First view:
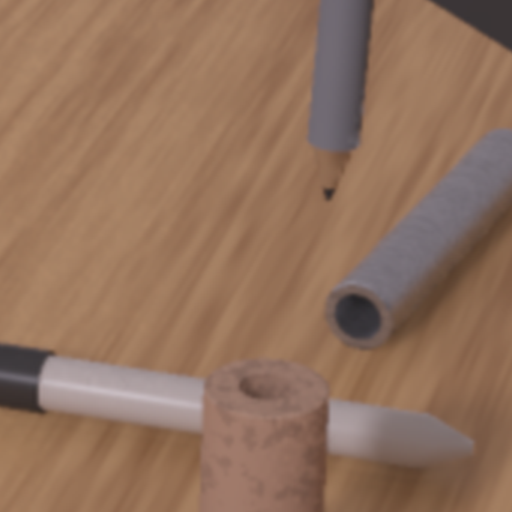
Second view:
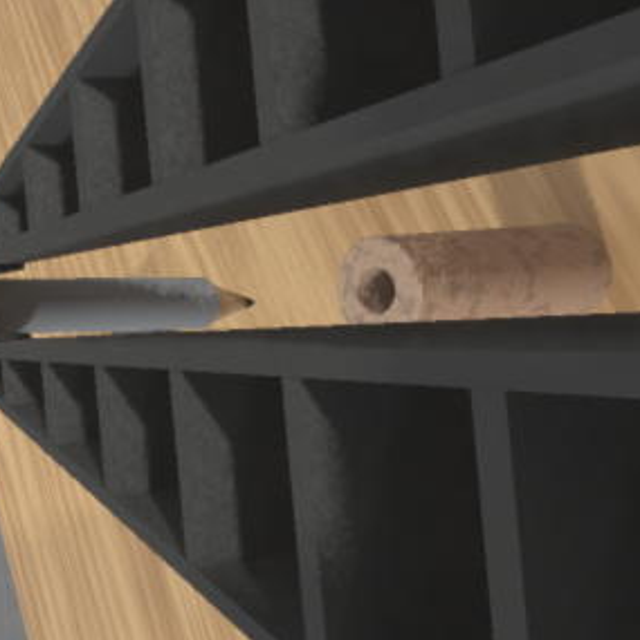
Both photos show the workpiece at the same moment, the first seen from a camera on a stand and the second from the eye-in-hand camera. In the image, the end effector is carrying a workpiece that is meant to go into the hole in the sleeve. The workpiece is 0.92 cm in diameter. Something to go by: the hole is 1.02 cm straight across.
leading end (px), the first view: (328, 200)
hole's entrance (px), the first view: (266, 386)
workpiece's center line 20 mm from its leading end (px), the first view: (338, 93)
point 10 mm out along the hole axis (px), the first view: (268, 338)
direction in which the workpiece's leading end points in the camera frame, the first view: [-0.14, 0.90, 0.41]
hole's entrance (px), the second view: (375, 290)
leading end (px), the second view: (253, 302)
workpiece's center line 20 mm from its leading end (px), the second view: (160, 303)
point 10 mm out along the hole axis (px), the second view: (339, 293)
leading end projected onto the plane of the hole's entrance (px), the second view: (421, 286)
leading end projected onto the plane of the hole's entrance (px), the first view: (318, 407)

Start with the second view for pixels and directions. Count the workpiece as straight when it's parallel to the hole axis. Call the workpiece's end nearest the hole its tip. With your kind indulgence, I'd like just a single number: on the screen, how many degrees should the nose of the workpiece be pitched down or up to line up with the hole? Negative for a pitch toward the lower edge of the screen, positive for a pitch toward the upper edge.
+4°

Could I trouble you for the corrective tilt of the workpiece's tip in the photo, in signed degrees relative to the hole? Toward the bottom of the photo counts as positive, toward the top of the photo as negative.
-4°

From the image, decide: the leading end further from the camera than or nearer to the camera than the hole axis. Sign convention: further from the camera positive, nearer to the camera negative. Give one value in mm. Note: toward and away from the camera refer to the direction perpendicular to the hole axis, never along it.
-11.8

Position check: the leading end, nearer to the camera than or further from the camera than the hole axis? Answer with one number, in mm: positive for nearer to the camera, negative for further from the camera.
11.8
